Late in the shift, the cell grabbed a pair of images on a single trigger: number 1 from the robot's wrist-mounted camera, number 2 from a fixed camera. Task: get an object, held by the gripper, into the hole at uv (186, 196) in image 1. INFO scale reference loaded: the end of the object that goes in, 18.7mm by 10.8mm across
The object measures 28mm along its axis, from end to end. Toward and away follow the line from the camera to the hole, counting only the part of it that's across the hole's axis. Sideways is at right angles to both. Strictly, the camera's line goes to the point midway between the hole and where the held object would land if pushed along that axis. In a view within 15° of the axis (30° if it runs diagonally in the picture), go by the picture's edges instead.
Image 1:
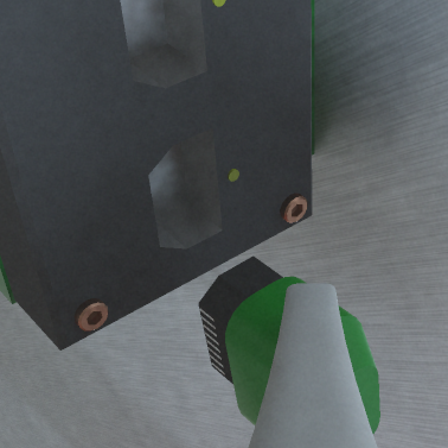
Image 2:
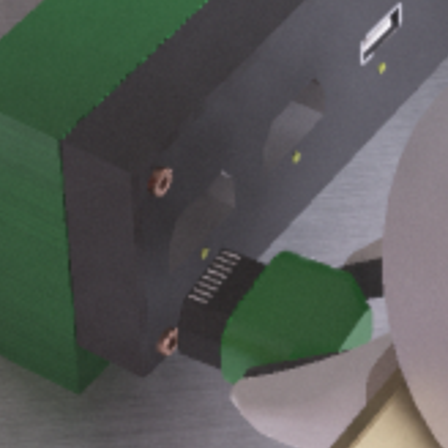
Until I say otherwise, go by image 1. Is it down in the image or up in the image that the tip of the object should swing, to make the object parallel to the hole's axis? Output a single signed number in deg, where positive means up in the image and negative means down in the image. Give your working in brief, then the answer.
Tip at x=232, y=318
10 mm back along its center line: x=272, y=349
If it were straight, that would be at x=272, y=354
The difference has a component of 3.6 px up in the image
At about 6.69 px/mm, that's 3.6 / 6.69 = 0.5 mm
Its back end leans asin(0.5 / 10) = 3° that way, so its tip points down in the image
=> 3

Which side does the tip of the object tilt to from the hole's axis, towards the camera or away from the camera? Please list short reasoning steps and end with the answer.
If it were straight, the object would be seen about 54° from end-on
It's seen about 49° from end-on
Its back end leans 54 - 49 = 5° towards the camera, so its tip points away from the camera
=> away

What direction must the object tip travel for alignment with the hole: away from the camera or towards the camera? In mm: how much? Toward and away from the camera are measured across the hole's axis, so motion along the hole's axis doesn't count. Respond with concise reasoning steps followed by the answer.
Image 1: tip at x=232, y=318, hole at x=186, y=196
Image 2: tip at x=204, y=294, hole at x=201, y=217
Let g be the gap along the axis, d the offset away from image 1's camera, and s the offset downward in image 1
s ≈ 9.4 mm
In image 1 it looks 17.1 mm out along the axis: 0.73 g + 0.68 d - 0.03 s = 17.1
In image 2 it looks 11.4 mm across the axis (down is positive): 0.99 d - 0.14 s = 11.4
Solving: g = 11.8 mm, d = 12.8 mm
=> 12.8 mm towards

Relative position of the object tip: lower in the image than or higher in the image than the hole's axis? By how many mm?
9.4 mm lower
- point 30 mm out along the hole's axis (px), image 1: x=315, y=304
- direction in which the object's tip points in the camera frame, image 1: [-0.66, -0.48, 0.57]
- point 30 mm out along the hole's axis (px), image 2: x=346, y=286
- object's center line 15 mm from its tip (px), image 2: x=282, y=324
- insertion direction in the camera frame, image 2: [-0.86, -0.36, 0.38]
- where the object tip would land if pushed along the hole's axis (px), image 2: x=147, y=266
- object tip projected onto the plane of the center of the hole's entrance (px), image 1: x=188, y=278

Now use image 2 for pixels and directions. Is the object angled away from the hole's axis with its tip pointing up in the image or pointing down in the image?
down

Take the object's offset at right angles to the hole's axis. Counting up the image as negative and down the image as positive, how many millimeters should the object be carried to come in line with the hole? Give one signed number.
-11.6 mm

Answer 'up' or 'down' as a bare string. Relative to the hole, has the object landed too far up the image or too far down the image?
down
